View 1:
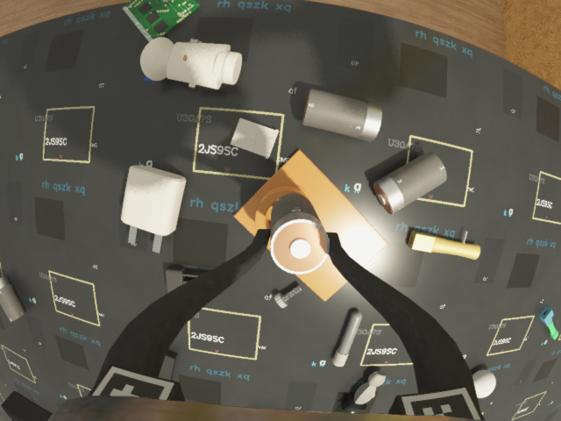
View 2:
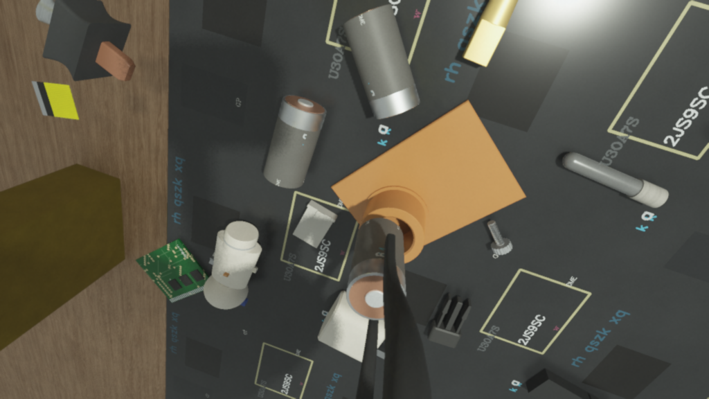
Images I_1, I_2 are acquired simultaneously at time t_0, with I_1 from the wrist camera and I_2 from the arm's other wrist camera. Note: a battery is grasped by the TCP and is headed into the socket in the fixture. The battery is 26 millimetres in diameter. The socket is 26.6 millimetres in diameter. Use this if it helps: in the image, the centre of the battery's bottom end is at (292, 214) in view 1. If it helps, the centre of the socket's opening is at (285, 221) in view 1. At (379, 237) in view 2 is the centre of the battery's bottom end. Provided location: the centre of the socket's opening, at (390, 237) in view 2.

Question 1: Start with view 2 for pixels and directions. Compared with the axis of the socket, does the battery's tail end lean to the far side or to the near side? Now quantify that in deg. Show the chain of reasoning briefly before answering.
If it were straight, the battery would be seen about 33° from end-on
It's seen about 31° from end-on
Its tail end leans 33 - 31 = 2° to the near side, so its tip points to the far side
=> 2° to the near side
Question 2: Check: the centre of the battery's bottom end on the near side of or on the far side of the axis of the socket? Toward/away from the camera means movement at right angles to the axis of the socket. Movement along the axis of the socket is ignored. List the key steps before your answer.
View 2: tip at (379, 237), socket at (390, 237)
View 1: tip at (292, 214), socket at (285, 221)
Let g be the gap along the axis, d the offset away from view 2's camera, and s the offset to the right in view 2
s ≈ -5.9 mm
In view 2 it looks 1.4 mm out along the axis: 0.53 g + 0.85 d + 0.02 s = 1.4
In view 1 it looks 4.3 mm across the axis (right is positive): -1.0 d - 0.07 s = 4.3
Solving: g = 9.1 mm, d = -3.9 mm
=> Near side
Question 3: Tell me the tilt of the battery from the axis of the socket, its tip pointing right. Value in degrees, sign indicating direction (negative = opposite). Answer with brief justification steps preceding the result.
Tip at (379, 237)
50 mm back along its center line: (375, 297)
If it were straight, that would be at (363, 297)
The difference has a component of 11.5 px right
At about 2.32 px/mm, that's 11.5 / 2.32 = 5.0 mm
Its tail end leans asin(5.0 / 50) = 6° that way, so its tip points left
=> -6
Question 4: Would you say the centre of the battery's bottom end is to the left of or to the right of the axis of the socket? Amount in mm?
5.9 mm left
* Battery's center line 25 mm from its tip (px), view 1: (296, 228)
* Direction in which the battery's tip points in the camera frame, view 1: [-0.02, -0.27, 0.96]
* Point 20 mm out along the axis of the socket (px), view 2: (386, 257)
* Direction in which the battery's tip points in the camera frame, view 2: [0.10, -0.42, 0.90]
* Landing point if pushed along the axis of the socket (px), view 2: (382, 229)
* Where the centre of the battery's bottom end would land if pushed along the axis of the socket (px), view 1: (292, 211)
